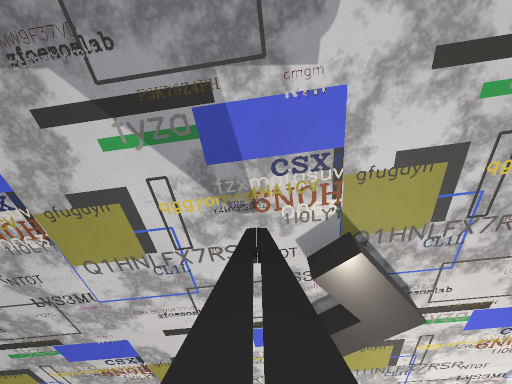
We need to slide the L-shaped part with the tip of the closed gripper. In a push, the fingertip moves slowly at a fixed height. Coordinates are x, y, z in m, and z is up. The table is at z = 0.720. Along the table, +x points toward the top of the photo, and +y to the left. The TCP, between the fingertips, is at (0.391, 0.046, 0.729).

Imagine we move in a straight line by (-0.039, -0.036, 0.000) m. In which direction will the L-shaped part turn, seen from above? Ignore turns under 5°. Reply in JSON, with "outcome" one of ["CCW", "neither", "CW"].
{"outcome": "neither"}

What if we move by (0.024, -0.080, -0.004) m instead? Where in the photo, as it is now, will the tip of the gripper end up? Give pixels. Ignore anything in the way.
(429, 185)

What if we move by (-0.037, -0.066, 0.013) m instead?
(380, 301)
